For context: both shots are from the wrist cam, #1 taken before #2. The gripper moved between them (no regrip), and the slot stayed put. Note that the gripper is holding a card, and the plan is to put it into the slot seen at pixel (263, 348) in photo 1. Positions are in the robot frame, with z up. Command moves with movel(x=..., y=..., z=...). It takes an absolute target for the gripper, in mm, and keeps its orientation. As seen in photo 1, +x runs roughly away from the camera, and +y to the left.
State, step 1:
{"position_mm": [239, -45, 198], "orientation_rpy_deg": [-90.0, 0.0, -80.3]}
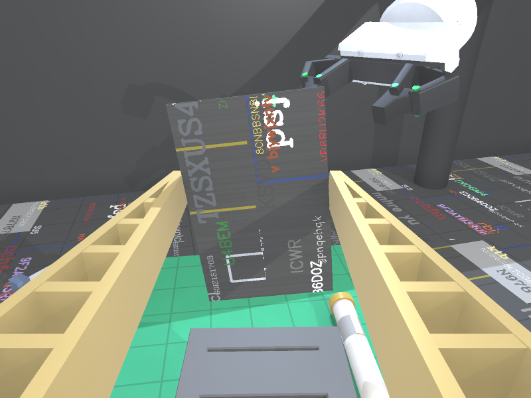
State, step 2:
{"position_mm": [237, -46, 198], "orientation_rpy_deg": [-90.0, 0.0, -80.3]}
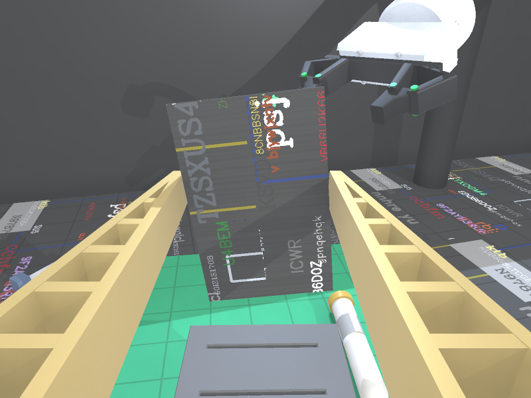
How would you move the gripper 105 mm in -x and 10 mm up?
movel(x=132, y=-46, z=208)
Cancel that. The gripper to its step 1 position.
movel(x=239, y=-45, z=198)
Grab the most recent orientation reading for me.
[-90.0, 0.0, -80.3]
